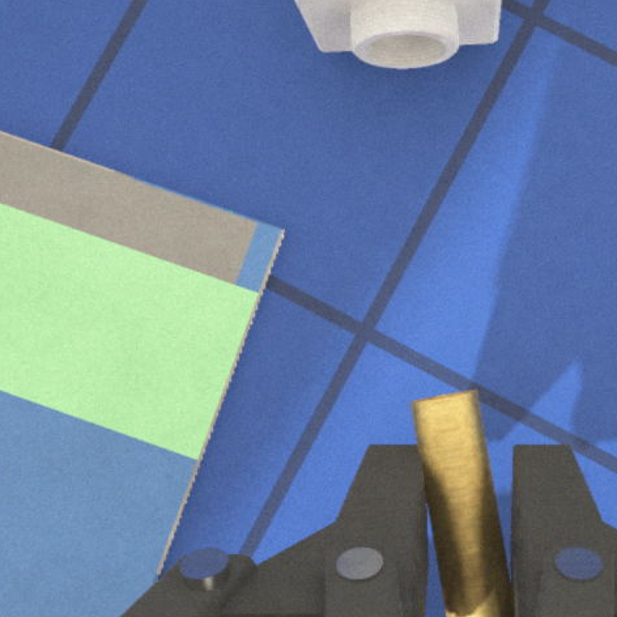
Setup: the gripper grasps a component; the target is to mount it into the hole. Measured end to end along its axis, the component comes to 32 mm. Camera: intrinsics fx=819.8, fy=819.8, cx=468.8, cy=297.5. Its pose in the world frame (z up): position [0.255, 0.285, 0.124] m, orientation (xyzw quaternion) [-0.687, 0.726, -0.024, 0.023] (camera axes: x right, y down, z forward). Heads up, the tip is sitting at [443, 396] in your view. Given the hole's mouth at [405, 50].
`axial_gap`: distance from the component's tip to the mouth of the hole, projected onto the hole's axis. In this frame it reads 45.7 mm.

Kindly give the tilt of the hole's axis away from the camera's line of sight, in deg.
69 degrees
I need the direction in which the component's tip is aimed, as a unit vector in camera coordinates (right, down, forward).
[-0.17, -0.98, 0.06]
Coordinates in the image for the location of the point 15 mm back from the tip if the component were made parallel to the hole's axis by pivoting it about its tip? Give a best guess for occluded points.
[449, 516]
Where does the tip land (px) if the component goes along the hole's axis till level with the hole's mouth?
[425, 44]
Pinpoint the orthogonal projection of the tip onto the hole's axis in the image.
[423, 396]
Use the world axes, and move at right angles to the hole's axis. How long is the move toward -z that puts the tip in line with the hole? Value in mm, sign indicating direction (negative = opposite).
2
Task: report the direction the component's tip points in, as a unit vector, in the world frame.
[0.99, 0.12, 0.00]
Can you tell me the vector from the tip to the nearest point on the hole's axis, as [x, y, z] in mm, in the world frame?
[0.0, 2.7, -1.9]
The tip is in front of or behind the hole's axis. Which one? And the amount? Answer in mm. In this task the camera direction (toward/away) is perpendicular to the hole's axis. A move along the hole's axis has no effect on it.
In front, 2 mm
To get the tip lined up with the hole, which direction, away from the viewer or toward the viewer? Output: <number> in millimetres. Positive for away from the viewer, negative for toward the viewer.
2
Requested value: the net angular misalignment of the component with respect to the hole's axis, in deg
7 degrees
